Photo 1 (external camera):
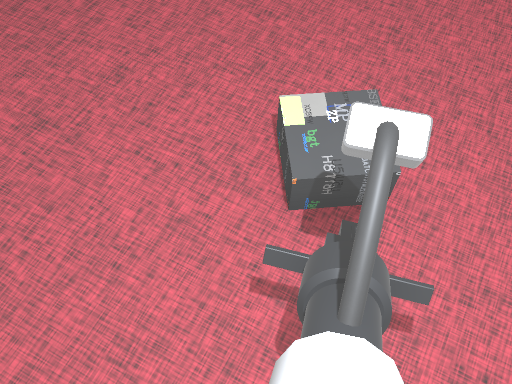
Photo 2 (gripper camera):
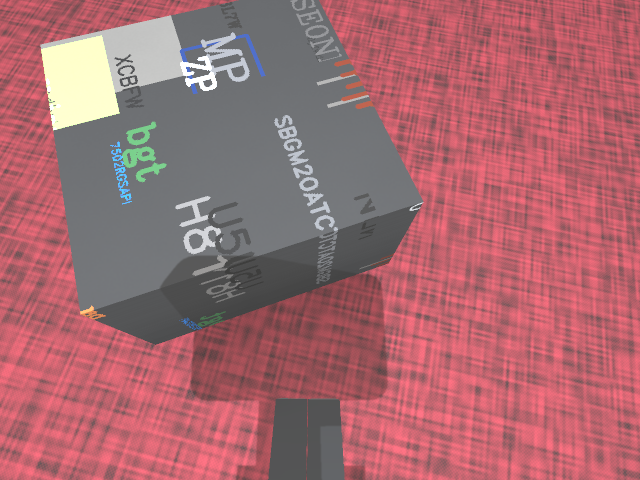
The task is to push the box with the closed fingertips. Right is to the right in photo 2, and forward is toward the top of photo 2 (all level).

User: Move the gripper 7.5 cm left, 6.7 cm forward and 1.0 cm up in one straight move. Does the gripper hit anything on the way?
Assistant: Yes.
